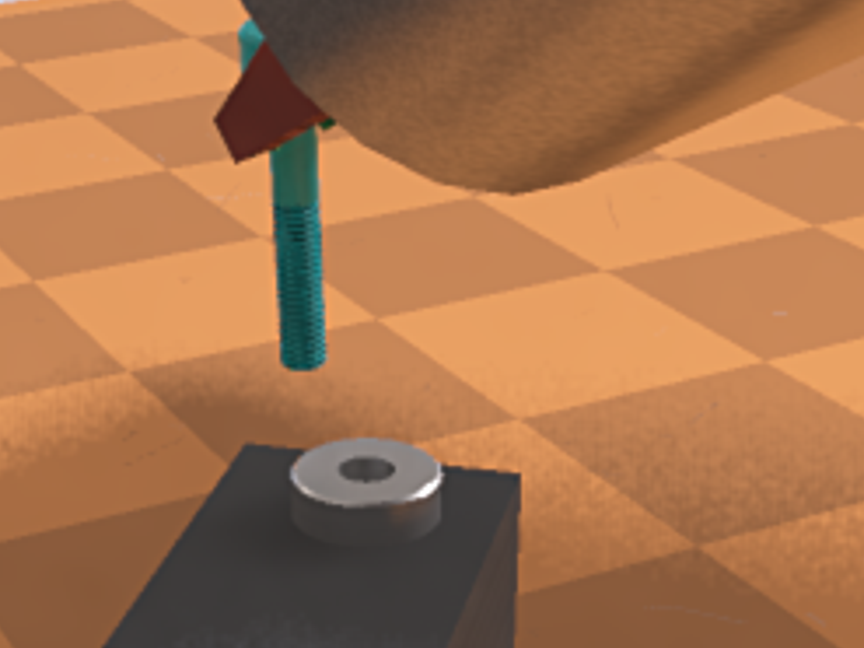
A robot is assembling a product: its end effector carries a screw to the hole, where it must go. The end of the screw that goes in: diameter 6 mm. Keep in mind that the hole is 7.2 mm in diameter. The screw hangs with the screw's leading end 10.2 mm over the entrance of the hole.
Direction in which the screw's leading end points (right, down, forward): [0.07, 0.82, 0.57]
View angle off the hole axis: 64°
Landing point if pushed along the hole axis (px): x=304, y=434
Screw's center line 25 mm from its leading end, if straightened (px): x=300, y=169
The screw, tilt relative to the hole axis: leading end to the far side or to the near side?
Far side
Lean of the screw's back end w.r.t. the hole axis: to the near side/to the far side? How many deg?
Near side, 5°
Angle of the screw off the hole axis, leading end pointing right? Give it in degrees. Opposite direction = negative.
2
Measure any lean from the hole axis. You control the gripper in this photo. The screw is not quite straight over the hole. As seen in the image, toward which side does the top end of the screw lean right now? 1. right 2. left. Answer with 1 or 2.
2
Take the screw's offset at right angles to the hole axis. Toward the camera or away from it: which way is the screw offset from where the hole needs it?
Away
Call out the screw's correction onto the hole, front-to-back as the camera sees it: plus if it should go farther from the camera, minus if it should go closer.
-10 mm
